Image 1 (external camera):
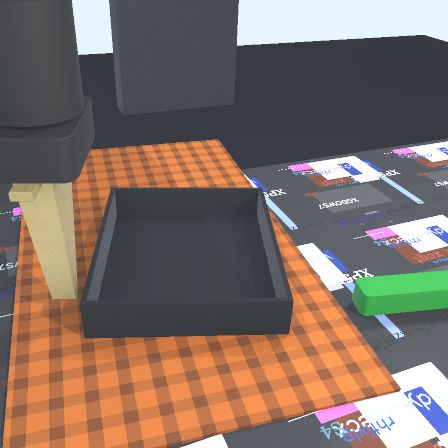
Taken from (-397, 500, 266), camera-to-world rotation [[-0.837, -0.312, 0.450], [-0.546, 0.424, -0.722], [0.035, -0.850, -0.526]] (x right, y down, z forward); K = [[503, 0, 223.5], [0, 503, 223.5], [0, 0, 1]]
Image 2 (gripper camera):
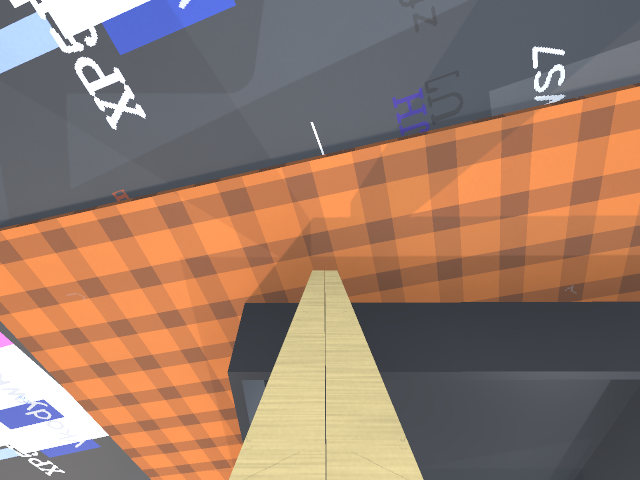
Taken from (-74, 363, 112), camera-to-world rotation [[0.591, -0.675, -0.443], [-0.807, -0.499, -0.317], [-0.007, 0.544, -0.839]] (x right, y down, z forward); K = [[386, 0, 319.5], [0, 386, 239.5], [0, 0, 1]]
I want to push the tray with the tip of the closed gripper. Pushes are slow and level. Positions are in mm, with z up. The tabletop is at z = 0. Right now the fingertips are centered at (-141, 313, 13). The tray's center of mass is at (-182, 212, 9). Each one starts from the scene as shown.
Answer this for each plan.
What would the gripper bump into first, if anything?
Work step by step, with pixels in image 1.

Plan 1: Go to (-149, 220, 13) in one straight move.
Path of the gripper's tip: (65, 297) to (153, 245)
Height above the table: 13 mm to 13 mm
After 13 mm, a finger hits the tray at (90, 262).
Answer: The tray

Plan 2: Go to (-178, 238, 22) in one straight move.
Path of the gripper's tip: (65, 297) to (165, 257)
Height above the table: 13 mm to 22 mm
After 10 mm, a finger hits the tray at (89, 267).
Answer: The tray
